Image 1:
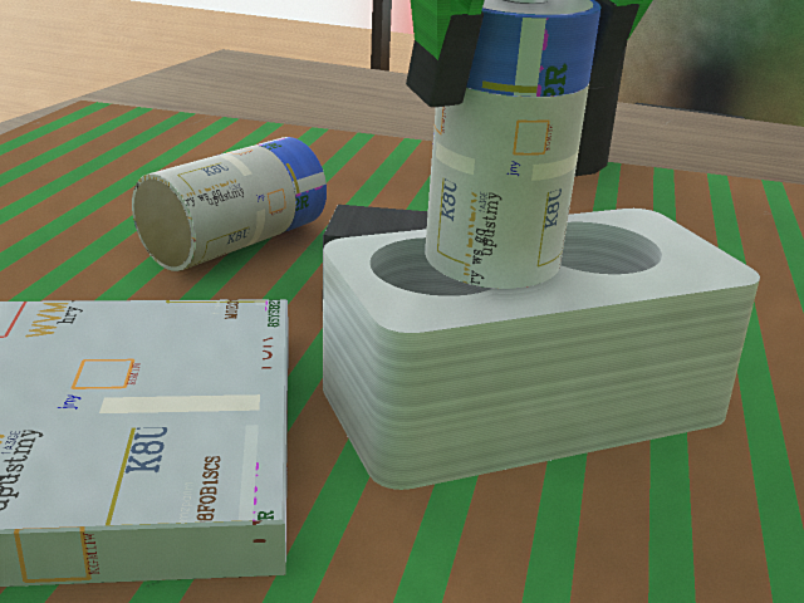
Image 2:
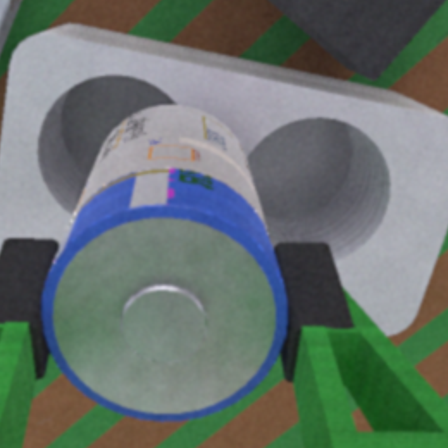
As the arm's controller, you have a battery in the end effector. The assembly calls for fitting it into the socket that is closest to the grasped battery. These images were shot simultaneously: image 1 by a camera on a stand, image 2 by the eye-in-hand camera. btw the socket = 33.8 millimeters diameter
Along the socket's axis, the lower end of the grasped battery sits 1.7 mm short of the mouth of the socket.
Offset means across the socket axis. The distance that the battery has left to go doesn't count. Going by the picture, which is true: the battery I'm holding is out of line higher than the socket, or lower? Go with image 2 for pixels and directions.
lower
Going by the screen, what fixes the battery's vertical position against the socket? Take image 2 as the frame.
Bring it higher
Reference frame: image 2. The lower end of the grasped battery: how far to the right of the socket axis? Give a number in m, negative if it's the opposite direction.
0.012
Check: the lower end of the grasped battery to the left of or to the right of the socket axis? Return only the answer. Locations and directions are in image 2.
right
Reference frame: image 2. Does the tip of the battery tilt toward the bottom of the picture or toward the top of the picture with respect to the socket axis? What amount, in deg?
up, 3°
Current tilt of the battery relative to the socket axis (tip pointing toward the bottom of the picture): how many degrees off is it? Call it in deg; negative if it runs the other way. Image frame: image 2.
-3
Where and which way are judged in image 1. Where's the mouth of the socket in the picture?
(439, 264)
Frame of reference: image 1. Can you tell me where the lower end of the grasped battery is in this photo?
(492, 257)
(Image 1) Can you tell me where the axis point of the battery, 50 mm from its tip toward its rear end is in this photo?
(516, 50)
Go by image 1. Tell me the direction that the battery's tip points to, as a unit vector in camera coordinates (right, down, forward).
[-0.05, 0.87, 0.49]
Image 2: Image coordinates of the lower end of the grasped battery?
(172, 181)
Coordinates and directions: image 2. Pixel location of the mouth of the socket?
(116, 155)
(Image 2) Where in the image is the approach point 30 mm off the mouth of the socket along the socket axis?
(103, 194)
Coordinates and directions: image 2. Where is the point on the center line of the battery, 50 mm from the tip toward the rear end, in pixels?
(166, 285)
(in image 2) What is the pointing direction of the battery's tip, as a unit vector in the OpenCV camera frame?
[0.02, -0.39, 0.92]
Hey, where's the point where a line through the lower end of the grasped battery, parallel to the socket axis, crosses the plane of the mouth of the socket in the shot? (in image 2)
(172, 179)
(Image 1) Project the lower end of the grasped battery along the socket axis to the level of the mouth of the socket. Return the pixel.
(491, 263)
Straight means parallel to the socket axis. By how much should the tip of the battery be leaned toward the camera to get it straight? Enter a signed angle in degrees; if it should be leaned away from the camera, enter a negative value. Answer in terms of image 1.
3°
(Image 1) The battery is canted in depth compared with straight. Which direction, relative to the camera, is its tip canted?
Away from the camera
